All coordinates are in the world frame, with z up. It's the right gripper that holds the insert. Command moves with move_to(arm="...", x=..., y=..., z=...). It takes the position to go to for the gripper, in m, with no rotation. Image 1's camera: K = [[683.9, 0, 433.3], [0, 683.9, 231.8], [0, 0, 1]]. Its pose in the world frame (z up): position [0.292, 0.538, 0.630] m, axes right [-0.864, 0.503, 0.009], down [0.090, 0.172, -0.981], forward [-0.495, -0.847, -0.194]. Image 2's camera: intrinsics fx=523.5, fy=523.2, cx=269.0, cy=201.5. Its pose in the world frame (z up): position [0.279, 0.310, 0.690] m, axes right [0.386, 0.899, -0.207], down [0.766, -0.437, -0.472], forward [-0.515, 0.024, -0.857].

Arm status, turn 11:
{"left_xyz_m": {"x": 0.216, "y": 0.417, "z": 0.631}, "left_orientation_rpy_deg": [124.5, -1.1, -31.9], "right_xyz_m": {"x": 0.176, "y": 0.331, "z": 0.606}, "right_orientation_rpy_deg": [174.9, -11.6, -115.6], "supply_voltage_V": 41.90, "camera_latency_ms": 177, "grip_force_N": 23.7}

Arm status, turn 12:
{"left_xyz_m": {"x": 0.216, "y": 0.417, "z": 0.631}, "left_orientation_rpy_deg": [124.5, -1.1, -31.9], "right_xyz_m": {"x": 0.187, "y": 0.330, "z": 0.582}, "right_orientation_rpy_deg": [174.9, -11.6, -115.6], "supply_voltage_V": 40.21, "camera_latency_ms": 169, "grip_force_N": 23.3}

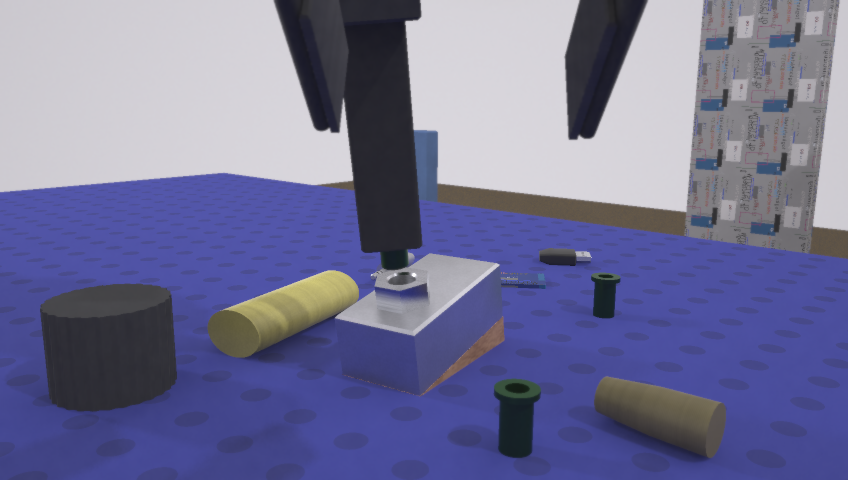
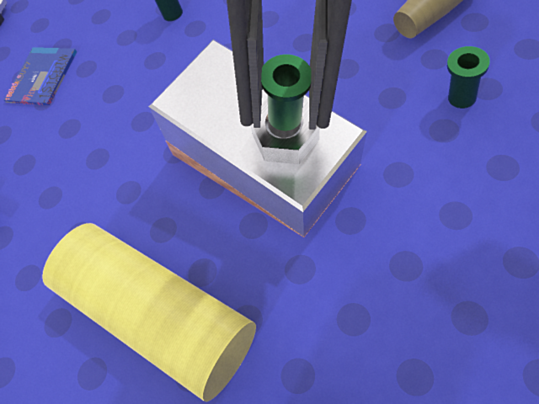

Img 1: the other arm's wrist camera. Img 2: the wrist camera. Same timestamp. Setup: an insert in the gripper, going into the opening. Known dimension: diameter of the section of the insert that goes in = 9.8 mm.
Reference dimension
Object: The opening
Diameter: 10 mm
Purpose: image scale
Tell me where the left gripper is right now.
{"x": 0.216, "y": 0.417, "z": 0.631}
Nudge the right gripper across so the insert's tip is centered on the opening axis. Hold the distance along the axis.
move_to(arm="right", x=0.185, y=0.330, z=0.582)
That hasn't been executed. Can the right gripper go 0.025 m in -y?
move_to(arm="right", x=0.187, y=0.305, z=0.582)
